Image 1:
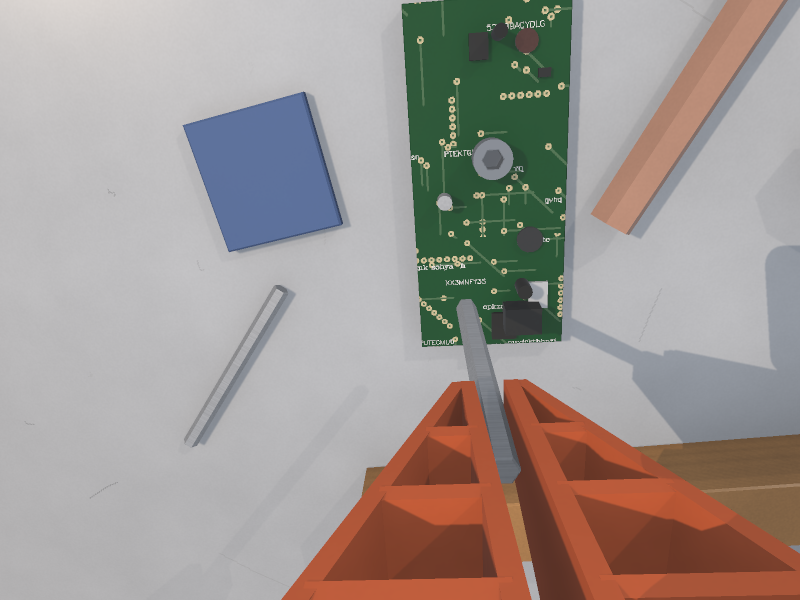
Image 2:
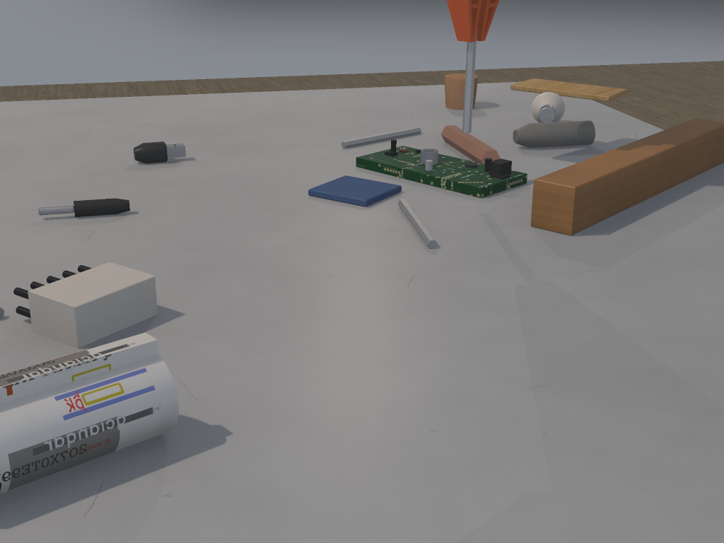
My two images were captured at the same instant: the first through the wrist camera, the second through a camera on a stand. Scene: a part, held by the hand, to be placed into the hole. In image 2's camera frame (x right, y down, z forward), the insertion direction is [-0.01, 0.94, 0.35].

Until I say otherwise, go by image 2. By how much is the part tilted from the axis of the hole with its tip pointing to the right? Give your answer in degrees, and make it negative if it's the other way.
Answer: -1
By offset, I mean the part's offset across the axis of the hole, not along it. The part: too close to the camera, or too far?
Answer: Too close
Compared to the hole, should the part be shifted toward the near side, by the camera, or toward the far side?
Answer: Toward the far side, 29.3 mm.
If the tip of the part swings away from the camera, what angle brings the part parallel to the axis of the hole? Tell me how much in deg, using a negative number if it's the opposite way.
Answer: 1
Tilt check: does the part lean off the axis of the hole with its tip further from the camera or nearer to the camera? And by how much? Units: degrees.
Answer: 1° nearer
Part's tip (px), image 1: (466, 306)
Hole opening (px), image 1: (493, 159)
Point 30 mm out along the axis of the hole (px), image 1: (506, 174)
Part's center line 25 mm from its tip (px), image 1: (474, 345)
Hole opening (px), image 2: (429, 150)
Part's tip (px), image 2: (466, 132)
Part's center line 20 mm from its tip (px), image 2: (468, 97)
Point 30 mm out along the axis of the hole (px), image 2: (430, 101)
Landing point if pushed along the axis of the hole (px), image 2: (465, 163)
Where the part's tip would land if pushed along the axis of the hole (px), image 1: (462, 284)
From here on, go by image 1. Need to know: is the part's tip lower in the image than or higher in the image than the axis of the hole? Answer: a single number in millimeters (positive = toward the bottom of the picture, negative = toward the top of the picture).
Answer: 35.7
